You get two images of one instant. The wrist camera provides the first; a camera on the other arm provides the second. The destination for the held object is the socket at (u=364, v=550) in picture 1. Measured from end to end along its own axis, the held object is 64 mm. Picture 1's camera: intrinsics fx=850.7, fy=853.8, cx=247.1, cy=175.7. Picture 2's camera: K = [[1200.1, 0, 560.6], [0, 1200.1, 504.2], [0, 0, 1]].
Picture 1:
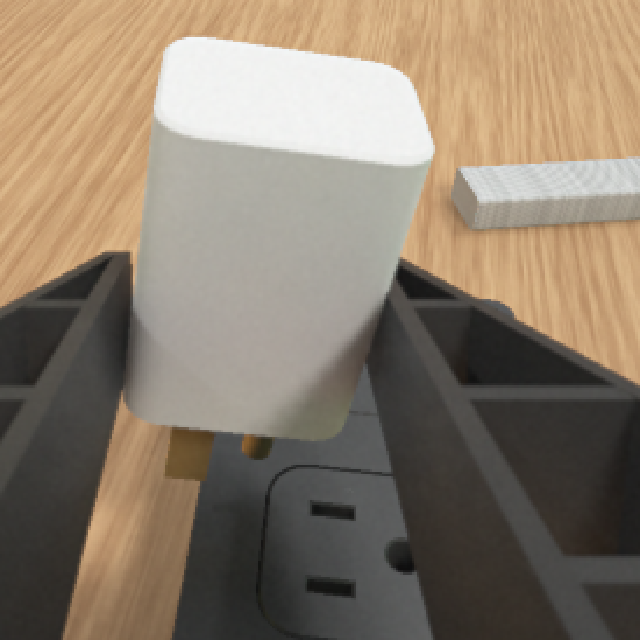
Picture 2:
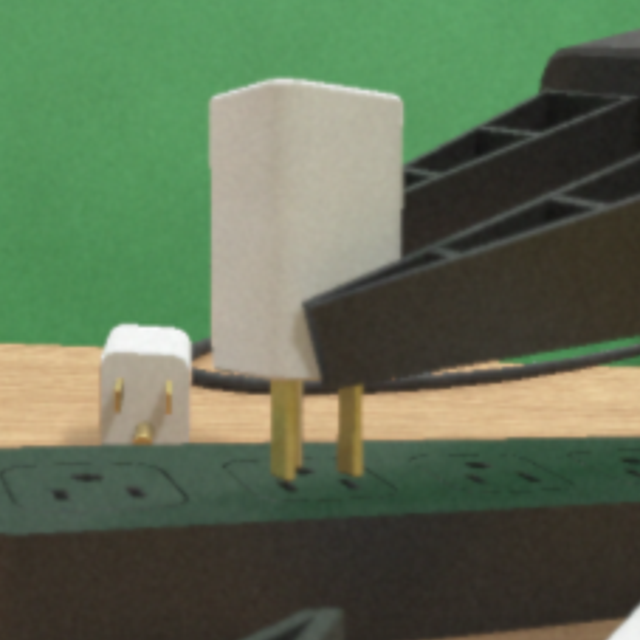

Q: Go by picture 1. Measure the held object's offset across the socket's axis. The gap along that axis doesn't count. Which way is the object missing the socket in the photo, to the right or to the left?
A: It's missing it to the left.
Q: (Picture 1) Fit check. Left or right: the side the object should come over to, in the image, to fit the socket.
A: Right
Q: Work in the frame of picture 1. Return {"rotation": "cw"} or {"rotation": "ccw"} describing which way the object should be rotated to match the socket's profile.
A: {"rotation": "cw"}
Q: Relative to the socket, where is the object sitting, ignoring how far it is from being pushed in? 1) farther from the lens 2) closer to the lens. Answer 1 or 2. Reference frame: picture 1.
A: 1
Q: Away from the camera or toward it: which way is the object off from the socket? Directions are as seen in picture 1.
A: away
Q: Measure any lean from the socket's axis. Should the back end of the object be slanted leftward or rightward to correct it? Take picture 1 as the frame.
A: It should be slanted leftward.
